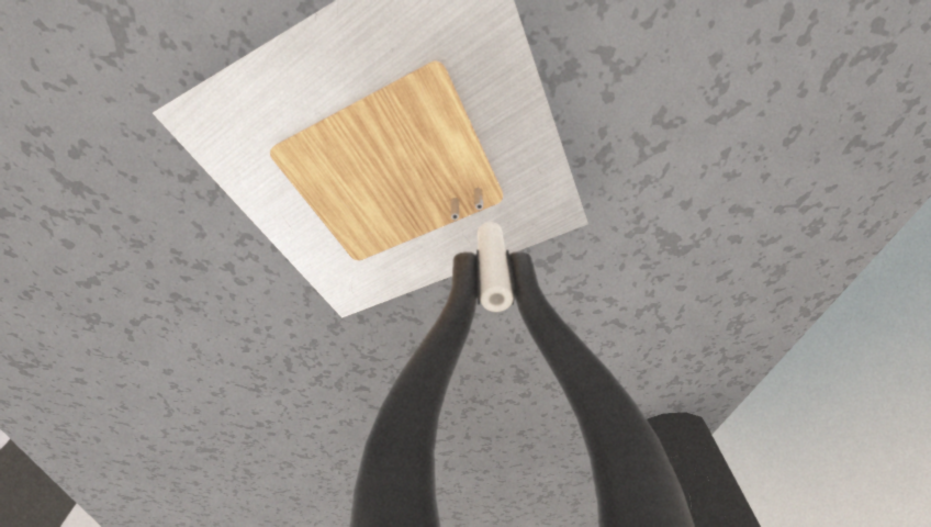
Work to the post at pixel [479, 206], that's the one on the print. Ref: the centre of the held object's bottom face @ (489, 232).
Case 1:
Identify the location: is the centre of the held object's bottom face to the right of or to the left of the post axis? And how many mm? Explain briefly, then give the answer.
Leading end at (489, 232), post at (479, 206)
Gap along the axis ≈ 30.9 mm
Pushed straight on, it lands at (484, 192)
Its miss has a component of 7.0 px right
Scale that way ≈ 2.33 px/mm
Offset = 7.0 / 2.33 = 3.0 mm
Final answer: 3.0 mm right
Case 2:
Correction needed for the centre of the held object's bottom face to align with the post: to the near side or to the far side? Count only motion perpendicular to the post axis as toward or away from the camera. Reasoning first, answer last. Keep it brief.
Leading end at (489, 232), post at (479, 206)
Gap along the axis ≈ 30.9 mm
Pushed straight on, it lands at (484, 192)
Its miss has a component of 13.1 px to the near side
Scale that way ≈ 2.07 px/mm
Offset = 13.1 / 2.07 = 6.3 mm
Final answer: Far side
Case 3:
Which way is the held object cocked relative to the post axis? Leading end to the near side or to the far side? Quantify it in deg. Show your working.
If it were straight, the held object would be seen about 33° from end-on
It's seen about 29° from end-on
Its tail end leans 33 - 29 = 4° to the near side, so its leading end points to the far side
Final answer: 4 deg to the far side
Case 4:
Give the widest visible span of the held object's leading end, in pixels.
24
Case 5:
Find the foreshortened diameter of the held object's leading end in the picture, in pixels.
21
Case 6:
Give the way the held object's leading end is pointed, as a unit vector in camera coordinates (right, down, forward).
[0.00, -0.54, 0.84]
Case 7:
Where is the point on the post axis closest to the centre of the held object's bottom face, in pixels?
(483, 247)
